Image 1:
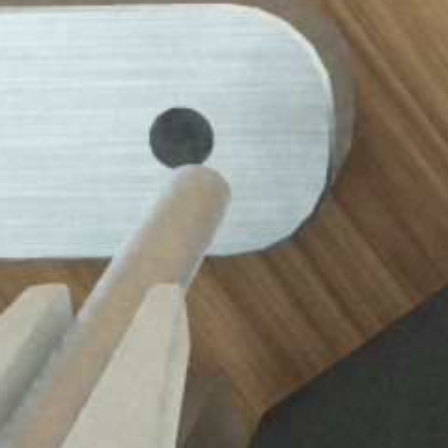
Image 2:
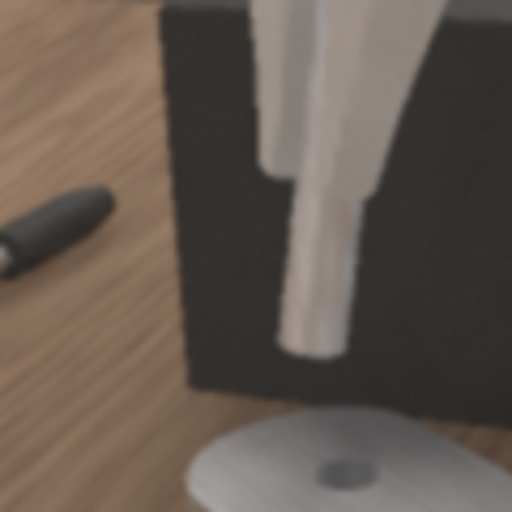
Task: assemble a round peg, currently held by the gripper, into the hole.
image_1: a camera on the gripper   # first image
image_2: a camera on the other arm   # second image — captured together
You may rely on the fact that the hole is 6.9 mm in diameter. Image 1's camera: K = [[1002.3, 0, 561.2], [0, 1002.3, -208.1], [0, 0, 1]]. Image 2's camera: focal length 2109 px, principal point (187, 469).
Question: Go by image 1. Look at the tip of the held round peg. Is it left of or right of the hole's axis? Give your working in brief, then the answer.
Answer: Tip at (196, 195), hole at (181, 138)
Gap along the axis ≈ 12.2 mm
Pushed straight in, it lands at (238, 142)
Its miss has a component of 56.6 px right
Scale that way ≈ 9.4 px/mm
Offset = 56.6 / 9.4 = 6.0 mm
Final answer: right

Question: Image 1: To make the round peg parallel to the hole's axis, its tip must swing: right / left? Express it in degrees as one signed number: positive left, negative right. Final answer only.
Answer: +1

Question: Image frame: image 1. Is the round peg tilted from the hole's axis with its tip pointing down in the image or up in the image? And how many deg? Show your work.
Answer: Tip at (196, 195)
20 mm back along its center line: (99, 363)
If it were straight, that would be at (98, 319)
The difference has a component of 46.3 px down in the image
At about 12.97 px/mm, that's 46.3 / 12.97 = 3.6 mm
Its back end leans asin(3.6 / 20) = 10° that way, so its tip points up in the image
Final answer: up, 10 degrees

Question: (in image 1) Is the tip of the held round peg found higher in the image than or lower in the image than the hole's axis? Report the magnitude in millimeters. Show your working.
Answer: Tip at (196, 195), hole at (181, 138)
Gap along the axis ≈ 12.2 mm
Pushed straight in, it lands at (238, 142)
Its miss has a component of 3.7 px down in the image
Scale that way ≈ 9.2 px/mm
Offset = 3.7 / 9.2 = 0.4 mm
Final answer: lower, 0.4 mm

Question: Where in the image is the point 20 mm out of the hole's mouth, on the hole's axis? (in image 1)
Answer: (93, 232)

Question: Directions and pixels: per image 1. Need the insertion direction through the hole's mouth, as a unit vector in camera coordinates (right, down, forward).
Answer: [0.00, -0.06, 1.00]

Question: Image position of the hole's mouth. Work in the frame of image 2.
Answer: (347, 474)

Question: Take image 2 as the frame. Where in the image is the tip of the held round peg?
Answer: (312, 344)

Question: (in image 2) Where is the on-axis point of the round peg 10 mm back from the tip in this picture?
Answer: (323, 249)

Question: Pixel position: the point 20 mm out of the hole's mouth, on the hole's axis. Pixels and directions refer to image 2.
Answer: (339, 292)

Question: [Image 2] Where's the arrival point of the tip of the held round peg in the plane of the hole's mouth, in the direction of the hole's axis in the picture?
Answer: (317, 452)

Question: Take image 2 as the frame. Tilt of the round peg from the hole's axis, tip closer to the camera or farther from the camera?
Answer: closer
